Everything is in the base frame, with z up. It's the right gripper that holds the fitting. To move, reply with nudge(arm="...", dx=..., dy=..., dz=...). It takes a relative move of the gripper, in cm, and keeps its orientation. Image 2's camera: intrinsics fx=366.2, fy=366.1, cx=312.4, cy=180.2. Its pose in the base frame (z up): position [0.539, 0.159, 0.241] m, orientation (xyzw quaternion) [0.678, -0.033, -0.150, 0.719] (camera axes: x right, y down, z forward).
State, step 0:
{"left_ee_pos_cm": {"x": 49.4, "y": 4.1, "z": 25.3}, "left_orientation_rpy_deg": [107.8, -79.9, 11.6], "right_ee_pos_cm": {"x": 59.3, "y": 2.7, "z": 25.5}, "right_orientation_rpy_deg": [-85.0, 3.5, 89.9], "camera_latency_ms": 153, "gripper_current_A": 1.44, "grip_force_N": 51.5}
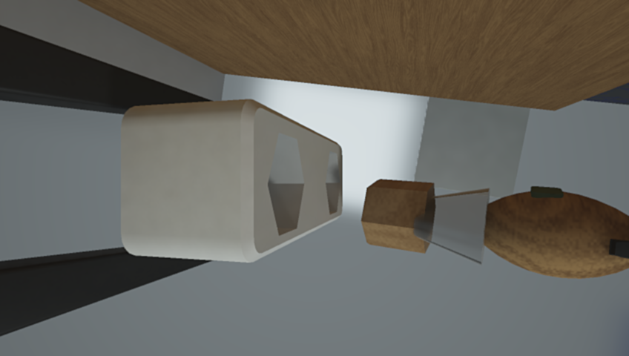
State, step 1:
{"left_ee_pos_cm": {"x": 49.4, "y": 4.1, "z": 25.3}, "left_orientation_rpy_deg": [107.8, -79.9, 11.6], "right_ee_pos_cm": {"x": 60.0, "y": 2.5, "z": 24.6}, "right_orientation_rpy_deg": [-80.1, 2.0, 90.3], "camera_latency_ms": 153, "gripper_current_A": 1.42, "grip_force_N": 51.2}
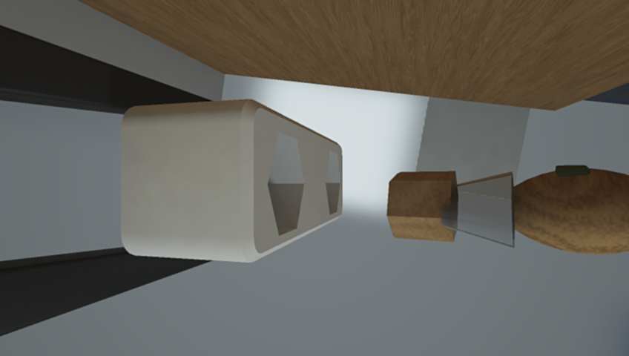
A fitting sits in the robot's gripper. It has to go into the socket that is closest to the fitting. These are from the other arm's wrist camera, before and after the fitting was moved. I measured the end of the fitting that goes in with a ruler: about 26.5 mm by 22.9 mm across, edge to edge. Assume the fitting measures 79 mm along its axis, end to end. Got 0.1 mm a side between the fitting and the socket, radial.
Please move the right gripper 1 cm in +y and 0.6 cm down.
nudge(arm="right", dx=0.0, dy=1.0, dz=-0.6)
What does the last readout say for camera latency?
153 ms
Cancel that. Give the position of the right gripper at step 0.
{"x": 59.3, "y": 2.7, "z": 25.5}
